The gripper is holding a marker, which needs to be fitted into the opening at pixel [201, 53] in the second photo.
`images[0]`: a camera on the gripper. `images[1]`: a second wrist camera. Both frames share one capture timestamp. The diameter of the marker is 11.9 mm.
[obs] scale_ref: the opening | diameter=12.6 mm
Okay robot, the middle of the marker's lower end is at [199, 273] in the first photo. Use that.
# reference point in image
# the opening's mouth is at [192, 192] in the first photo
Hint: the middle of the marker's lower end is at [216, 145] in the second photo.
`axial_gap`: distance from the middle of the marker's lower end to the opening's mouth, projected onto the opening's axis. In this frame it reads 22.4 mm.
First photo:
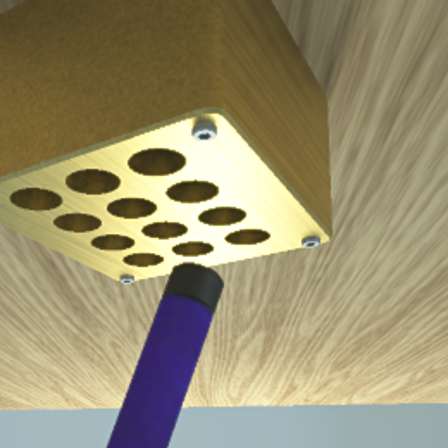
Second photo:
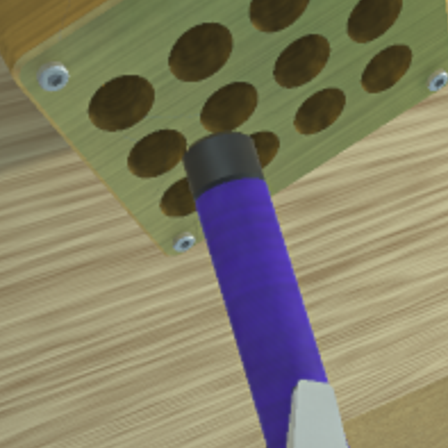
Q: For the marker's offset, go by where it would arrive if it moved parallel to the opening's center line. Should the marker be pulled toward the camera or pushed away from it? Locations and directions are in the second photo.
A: pushed
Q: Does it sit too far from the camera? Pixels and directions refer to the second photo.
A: No.
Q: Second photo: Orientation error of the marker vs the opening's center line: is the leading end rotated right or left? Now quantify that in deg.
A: 16° right
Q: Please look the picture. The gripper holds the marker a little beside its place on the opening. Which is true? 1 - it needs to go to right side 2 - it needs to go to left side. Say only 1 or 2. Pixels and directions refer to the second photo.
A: 1
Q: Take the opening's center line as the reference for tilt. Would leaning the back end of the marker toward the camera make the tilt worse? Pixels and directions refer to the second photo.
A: No
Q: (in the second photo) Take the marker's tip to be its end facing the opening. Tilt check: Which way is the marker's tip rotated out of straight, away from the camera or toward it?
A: The tip is rotated 13° toward the camera.
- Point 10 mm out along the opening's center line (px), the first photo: [193, 233]
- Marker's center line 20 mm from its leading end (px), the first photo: [169, 357]
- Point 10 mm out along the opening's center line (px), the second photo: [226, 90]
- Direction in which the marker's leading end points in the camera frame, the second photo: [-0.29, -0.94, 0.16]
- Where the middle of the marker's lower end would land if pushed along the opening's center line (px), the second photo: [158, 56]
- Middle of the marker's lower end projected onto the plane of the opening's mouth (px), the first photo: [197, 175]
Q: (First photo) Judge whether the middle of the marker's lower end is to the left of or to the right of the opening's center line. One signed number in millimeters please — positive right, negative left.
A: +1.2
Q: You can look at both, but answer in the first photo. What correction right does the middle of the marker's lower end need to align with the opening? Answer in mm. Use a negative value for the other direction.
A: -1.2
